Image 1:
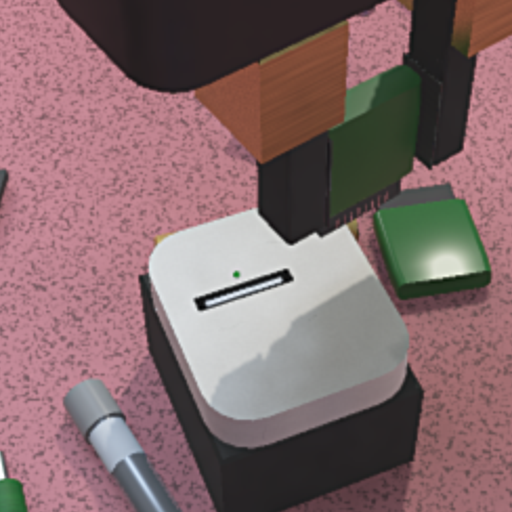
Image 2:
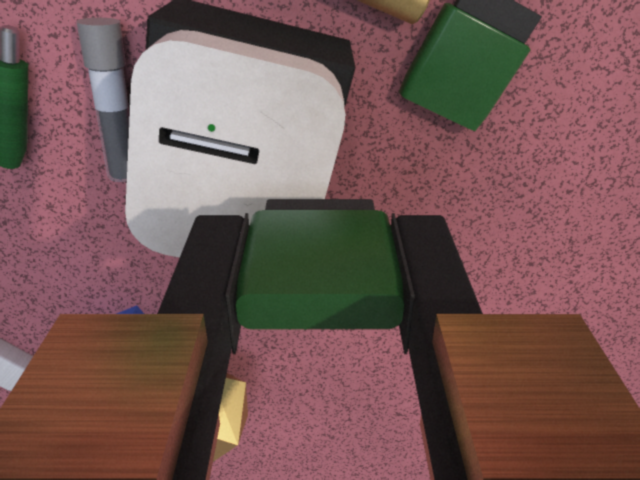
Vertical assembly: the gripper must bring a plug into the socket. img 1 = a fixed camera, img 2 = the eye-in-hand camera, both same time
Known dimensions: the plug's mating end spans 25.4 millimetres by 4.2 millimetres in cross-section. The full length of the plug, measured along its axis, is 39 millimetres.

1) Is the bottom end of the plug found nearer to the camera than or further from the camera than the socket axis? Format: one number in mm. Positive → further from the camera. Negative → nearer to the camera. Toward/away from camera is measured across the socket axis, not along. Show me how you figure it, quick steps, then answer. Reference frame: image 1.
Image 1: tip at (356, 211), socket at (244, 289)
Image 2: tip at (320, 206), socket at (209, 146)
Let g be the gap along the axis, d the offset away from image 1's camera, and s the offset to the right in image 1
s ≈ 27.8 mm
In image 1 it looks 18.2 mm out along the axis: 0.62 g + 0.78 d - 0.06 s = 18.2
In image 2 it looks 1.4 mm out along the axis: 0.42 g - 0.9 d + 0.13 s = 1.4
Solving: g = 18.2 mm, d = 11.0 mm
=> +11.0
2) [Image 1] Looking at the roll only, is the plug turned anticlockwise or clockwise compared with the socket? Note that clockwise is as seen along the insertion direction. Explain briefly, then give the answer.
Across its tip, its midline runs from (315, 234) to (395, 189)
Matched to the socket, that would run from (309, 226) to (402, 197)
So it's rolled about 13° anticlockwise
=> Anticlockwise
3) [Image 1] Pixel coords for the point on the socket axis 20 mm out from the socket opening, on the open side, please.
(242, 238)
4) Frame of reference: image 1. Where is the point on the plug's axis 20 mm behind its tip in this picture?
(360, 155)
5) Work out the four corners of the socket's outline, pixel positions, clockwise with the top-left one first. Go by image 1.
(192, 298), (288, 267), (295, 281), (198, 312)
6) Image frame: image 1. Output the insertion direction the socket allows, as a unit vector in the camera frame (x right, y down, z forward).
[-0.03, 0.68, 0.74]
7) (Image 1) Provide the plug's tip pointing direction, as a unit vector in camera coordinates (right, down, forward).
[-0.03, 0.68, 0.74]
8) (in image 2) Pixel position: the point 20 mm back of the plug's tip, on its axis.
(320, 252)
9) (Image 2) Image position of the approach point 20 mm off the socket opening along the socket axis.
(193, 179)
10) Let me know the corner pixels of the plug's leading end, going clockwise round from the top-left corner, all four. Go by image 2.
(266, 198), (373, 198), (372, 213), (267, 213)
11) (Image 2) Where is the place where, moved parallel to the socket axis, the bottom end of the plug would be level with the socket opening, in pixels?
(320, 174)
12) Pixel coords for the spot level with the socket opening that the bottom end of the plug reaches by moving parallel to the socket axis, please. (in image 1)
(353, 257)
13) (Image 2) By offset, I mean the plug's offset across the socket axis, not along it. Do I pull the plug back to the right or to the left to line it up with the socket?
left
